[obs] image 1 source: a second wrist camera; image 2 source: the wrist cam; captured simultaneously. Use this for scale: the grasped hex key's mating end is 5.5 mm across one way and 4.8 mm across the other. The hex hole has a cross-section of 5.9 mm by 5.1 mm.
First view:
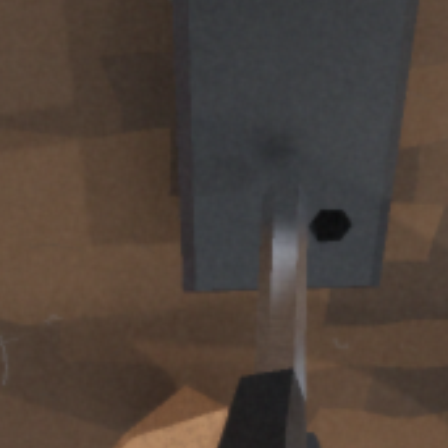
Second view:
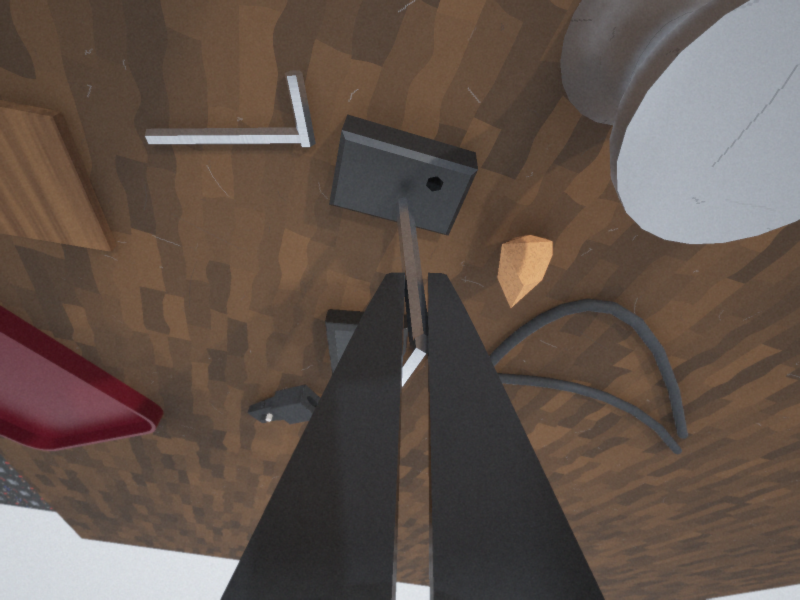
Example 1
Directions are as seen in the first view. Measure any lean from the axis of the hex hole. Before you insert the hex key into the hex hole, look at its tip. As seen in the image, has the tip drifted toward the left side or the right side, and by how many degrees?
The right side, 8 degrees
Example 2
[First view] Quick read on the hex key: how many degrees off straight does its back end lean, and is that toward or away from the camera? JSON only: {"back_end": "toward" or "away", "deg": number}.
{"back_end": "away", "deg": 8}
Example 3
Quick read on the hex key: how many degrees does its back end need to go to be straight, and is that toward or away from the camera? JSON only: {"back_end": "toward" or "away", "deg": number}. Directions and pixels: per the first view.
{"back_end": "toward", "deg": 8}
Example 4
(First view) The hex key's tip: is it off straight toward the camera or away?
Toward, by 8°.
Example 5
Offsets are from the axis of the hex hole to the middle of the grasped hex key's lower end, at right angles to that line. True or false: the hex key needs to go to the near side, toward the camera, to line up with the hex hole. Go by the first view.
False
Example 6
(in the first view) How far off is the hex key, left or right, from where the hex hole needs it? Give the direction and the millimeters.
5 mm left
